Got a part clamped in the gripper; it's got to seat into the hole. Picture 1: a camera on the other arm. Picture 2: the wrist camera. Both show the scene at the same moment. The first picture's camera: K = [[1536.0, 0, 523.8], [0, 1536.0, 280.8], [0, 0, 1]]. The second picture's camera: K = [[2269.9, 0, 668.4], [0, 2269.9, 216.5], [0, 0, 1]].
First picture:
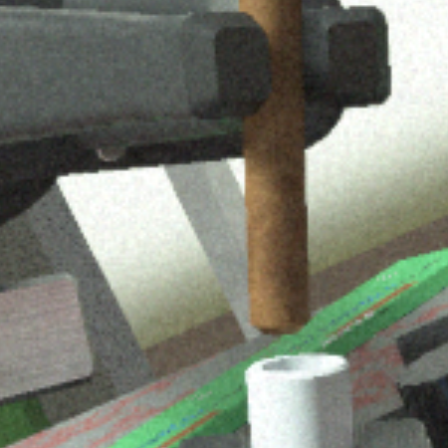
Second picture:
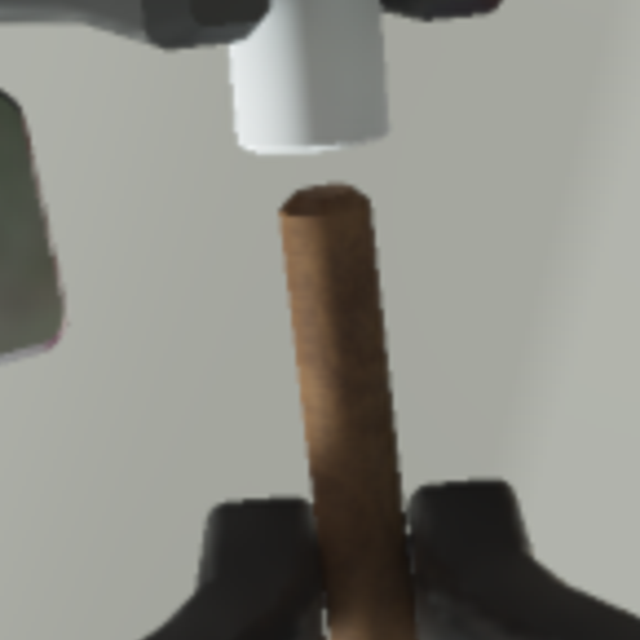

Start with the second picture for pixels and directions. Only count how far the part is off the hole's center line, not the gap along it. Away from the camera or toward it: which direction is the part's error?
Toward the camera.
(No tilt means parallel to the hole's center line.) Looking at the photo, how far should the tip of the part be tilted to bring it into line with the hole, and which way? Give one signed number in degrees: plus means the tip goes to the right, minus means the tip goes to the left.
1.8°
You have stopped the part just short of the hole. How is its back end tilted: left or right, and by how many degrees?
Right, 1.8°
